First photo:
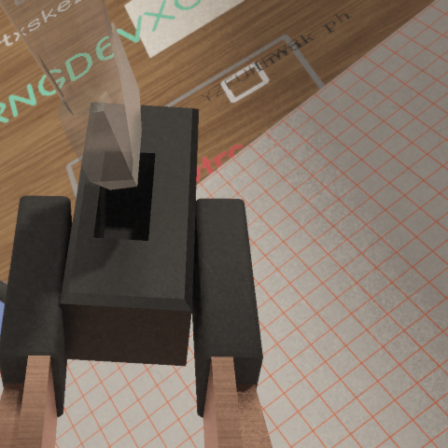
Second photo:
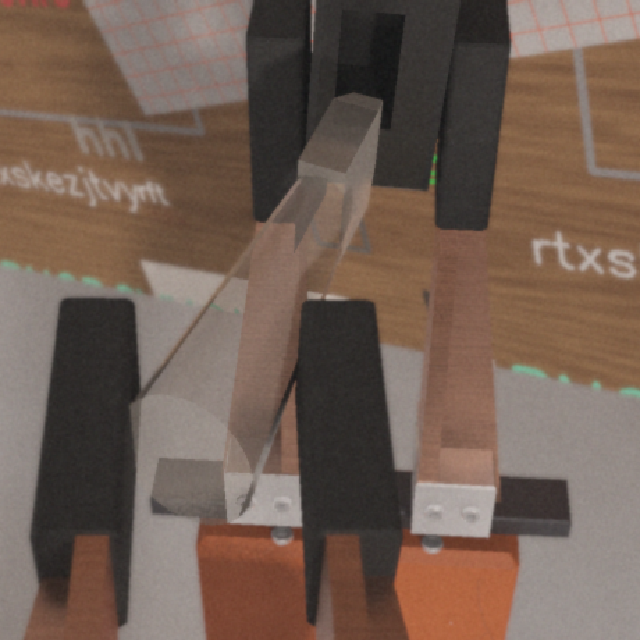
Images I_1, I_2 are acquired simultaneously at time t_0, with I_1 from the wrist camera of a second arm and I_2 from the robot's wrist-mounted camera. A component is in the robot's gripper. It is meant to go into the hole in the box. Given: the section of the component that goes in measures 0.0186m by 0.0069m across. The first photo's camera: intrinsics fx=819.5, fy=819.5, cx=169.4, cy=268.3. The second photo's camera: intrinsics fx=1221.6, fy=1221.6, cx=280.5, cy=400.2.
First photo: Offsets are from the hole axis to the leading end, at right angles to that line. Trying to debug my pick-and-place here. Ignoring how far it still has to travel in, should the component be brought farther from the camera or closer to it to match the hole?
Farther
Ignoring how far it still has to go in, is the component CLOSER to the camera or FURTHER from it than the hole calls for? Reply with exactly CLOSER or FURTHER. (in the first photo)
CLOSER
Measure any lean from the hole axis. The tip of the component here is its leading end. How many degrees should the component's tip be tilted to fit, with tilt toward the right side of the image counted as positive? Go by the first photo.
-16°
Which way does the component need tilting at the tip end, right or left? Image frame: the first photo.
Left
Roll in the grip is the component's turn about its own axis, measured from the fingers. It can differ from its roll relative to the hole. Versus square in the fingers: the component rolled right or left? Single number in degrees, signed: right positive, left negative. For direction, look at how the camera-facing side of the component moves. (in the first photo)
1
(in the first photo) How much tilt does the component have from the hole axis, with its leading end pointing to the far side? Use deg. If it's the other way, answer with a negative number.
2
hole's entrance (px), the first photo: (125, 193)
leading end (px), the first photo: (126, 159)
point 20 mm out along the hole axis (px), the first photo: (125, 108)
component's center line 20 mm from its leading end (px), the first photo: (87, 70)
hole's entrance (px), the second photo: (367, 72)
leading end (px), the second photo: (364, 128)
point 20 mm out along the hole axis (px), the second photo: (361, 152)
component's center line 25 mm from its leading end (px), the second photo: (306, 237)
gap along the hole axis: 11.1 mm
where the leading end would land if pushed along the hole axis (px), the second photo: (368, 85)
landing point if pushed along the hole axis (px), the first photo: (126, 204)
